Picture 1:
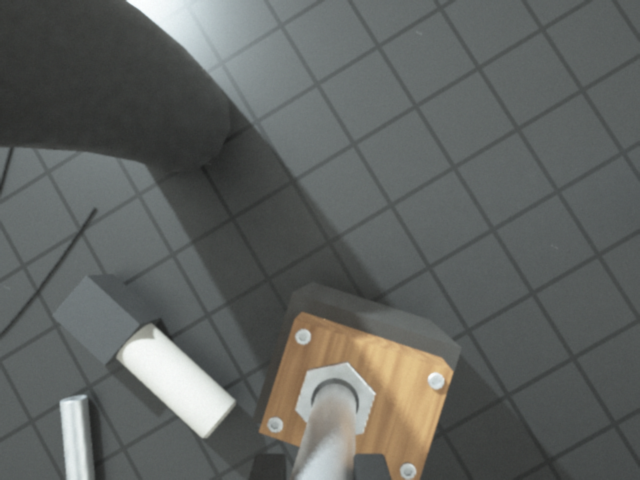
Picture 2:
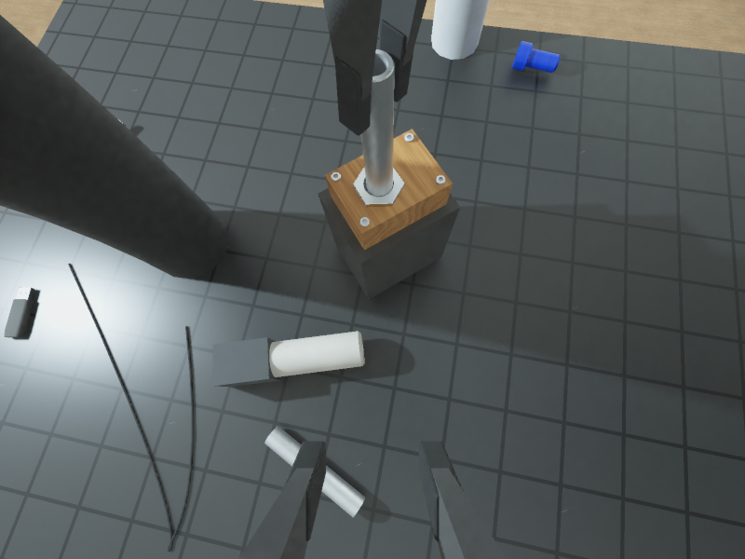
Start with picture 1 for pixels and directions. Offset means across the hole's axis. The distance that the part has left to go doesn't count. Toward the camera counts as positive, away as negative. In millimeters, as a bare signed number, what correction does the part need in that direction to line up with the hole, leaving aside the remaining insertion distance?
1
